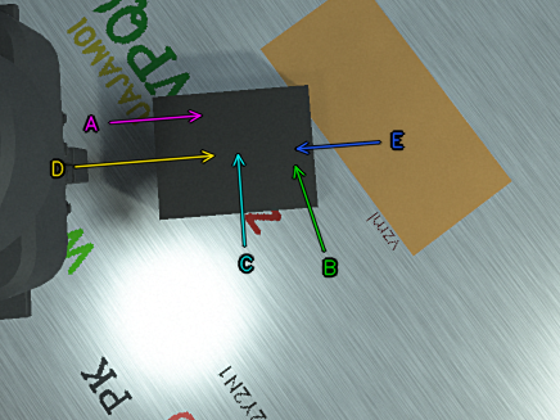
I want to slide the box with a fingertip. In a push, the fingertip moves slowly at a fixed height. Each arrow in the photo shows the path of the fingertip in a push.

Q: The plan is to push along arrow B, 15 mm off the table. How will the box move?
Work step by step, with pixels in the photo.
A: The push goes from (324, 250) to (295, 166).
In the photo, it goes mostly up.
The center of mass is at (237, 153).
The push's line passes right of the center of mass.
Pushing up, right of the center of mass, turns it counterclockwise.
Answer: It slides, and turns counterclockwise by about 25° (seen from above).
